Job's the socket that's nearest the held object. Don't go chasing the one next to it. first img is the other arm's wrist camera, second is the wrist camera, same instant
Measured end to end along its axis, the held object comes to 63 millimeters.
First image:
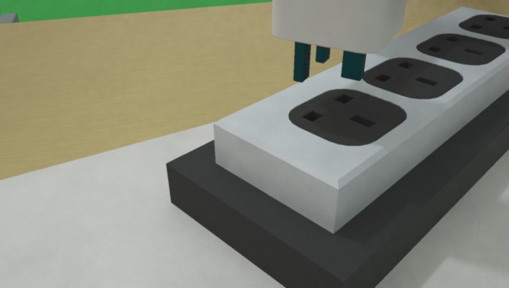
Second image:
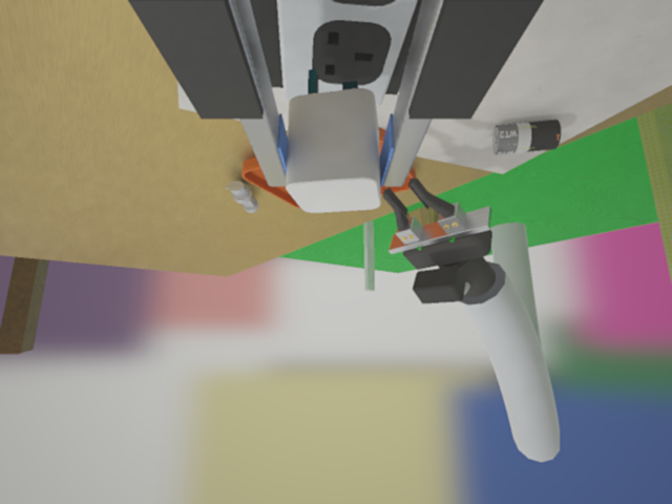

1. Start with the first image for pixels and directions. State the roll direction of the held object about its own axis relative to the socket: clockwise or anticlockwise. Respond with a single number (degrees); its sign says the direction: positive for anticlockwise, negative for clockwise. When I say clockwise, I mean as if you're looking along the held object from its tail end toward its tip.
16

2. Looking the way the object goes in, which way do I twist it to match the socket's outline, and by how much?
Clockwise, 16°

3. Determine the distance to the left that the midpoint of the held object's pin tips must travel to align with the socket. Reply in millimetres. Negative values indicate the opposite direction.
-7

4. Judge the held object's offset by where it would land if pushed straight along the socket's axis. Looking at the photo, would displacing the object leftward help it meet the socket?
No

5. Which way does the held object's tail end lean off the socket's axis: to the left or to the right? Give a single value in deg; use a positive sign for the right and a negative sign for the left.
0

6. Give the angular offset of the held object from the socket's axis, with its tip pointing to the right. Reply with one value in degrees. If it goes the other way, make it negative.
0

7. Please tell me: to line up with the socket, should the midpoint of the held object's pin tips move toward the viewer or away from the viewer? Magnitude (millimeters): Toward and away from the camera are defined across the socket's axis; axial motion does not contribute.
2 mm toward

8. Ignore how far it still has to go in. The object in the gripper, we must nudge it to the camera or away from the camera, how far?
To the camera, 2 mm.
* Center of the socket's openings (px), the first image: (347, 114)
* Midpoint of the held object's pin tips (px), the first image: (334, 74)
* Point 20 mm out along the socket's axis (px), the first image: (352, 69)
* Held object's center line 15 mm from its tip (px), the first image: (337, 38)
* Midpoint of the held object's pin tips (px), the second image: (336, 85)
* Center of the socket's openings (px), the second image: (349, 56)
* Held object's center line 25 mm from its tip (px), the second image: (336, 127)
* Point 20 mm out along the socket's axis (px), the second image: (350, 89)
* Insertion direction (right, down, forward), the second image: [0.00, -0.97, 0.23]
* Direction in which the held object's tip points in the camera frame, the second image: [0.00, -0.97, 0.23]
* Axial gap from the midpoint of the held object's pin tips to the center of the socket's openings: 16 mm
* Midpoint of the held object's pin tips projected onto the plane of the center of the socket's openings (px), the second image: (336, 58)
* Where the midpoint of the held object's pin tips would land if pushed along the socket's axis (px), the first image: (330, 110)
